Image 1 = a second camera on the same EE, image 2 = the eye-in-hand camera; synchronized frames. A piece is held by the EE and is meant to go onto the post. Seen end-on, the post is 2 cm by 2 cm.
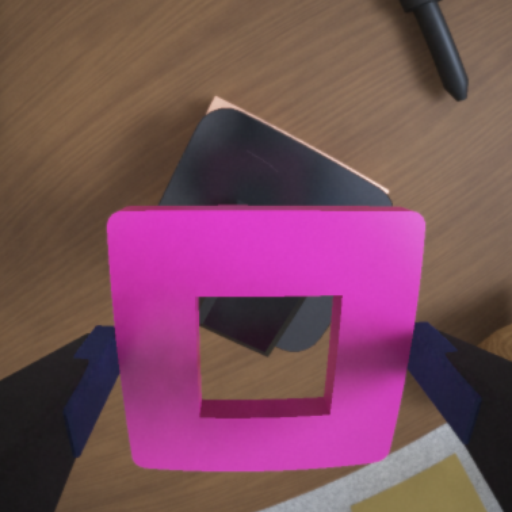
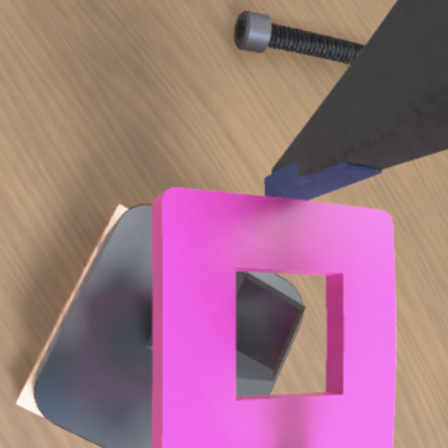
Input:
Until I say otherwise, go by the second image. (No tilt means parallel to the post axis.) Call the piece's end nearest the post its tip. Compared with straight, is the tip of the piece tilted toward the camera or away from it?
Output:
The tip is tilted 4° toward the camera.
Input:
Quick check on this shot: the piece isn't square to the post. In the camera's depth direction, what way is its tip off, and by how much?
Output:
Toward the camera, 4°
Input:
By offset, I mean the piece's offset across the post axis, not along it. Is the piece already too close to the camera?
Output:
Yes
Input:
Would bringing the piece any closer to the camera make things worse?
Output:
Yes
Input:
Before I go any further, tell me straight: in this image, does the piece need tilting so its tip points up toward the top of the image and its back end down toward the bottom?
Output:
No
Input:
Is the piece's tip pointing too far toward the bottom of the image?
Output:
No
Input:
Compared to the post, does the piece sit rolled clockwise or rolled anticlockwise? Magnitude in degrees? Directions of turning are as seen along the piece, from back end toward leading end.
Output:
27° anticlockwise
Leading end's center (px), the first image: (265, 345)
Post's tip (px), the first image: (251, 310)
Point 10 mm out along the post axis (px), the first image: (251, 332)
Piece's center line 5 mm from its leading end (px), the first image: (267, 357)
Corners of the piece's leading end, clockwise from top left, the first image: (116, 205), (411, 206), (378, 442), (139, 448)
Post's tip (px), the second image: (259, 323)
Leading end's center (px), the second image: (276, 333)
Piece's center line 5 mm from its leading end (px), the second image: (288, 333)
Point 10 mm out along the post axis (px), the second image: (278, 321)
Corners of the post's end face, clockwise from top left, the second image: (244, 277), (300, 309), (273, 370), (215, 339)
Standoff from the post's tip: 12 mm
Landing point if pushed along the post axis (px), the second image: (253, 335)
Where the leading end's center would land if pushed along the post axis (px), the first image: (263, 317)
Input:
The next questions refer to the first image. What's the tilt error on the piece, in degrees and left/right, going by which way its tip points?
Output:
2° left
